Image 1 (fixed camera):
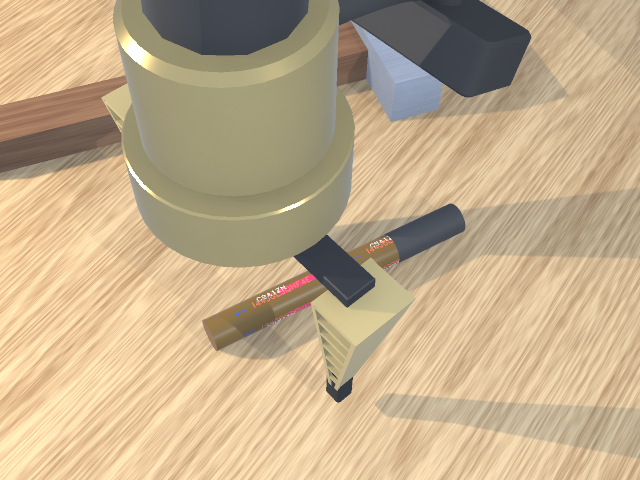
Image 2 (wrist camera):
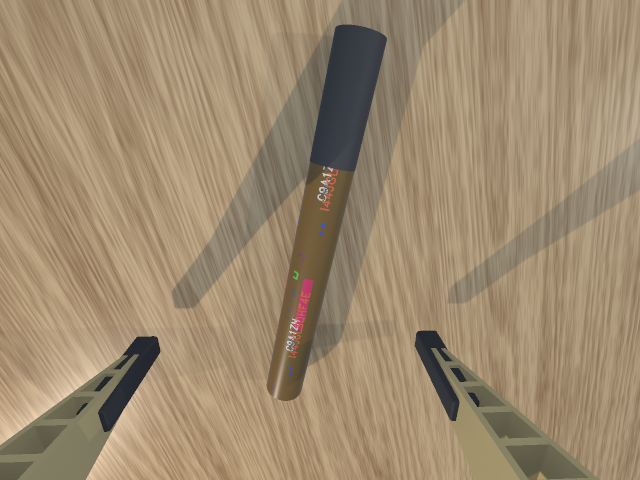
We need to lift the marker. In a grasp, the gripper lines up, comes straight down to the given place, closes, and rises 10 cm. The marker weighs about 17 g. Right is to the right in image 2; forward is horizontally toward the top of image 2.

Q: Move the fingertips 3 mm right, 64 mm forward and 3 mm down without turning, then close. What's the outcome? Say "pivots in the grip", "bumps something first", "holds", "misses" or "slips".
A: holds
